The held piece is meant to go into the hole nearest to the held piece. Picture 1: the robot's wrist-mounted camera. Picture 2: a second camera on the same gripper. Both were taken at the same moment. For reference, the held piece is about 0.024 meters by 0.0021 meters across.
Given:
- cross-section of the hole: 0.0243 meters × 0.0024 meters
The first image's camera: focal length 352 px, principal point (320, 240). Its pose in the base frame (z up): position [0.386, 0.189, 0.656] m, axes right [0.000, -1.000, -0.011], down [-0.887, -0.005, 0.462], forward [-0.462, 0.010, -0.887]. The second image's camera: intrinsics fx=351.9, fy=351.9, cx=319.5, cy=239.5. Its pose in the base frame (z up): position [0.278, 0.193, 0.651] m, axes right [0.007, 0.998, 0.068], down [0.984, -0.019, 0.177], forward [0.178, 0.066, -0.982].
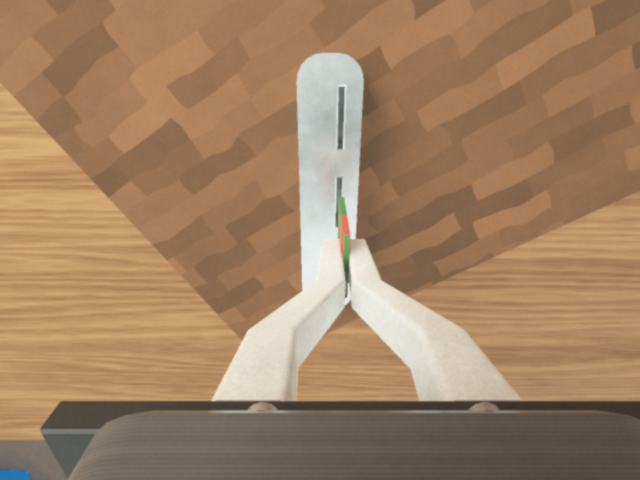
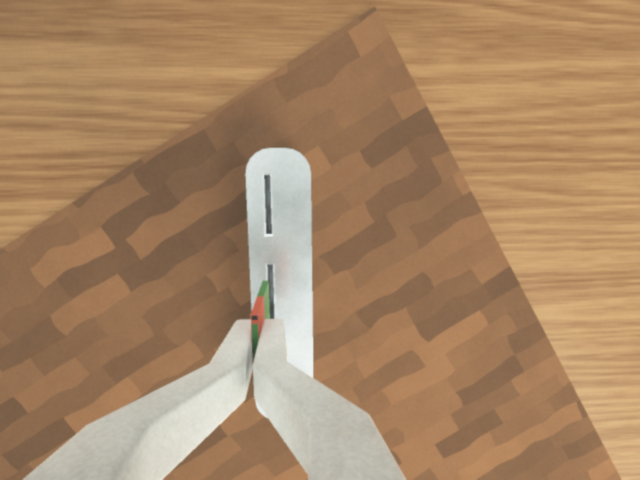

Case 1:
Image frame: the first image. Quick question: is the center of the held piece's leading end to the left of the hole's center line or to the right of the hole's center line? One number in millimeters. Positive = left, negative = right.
0.1
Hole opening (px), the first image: (338, 204)
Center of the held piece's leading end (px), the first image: (340, 225)
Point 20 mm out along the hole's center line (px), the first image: (340, 222)
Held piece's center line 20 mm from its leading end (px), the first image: (343, 249)
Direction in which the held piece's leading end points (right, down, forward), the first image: [0.00, -0.46, 0.89]
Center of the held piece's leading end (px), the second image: (266, 312)
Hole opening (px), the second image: (270, 292)
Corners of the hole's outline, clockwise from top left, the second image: (267, 264), (272, 264), (274, 319), (268, 319)
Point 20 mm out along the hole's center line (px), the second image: (267, 310)
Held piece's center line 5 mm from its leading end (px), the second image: (265, 317)
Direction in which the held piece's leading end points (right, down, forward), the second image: [-0.06, -0.18, 0.98]
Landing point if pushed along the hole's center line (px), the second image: (271, 292)
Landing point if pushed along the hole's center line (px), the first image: (338, 204)
